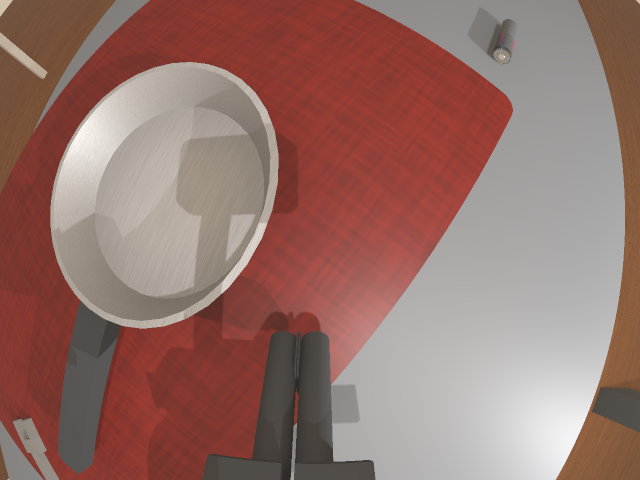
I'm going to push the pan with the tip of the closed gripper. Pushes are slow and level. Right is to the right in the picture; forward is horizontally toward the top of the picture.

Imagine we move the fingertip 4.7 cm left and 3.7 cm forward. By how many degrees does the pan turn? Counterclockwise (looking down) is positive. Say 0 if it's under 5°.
0

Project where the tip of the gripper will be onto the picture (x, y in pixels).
[202, 261]

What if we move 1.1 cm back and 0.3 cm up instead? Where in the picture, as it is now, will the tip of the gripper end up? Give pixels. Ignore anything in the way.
[299, 370]

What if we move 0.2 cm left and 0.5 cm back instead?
[295, 354]

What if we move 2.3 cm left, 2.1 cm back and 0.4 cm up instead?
[249, 387]
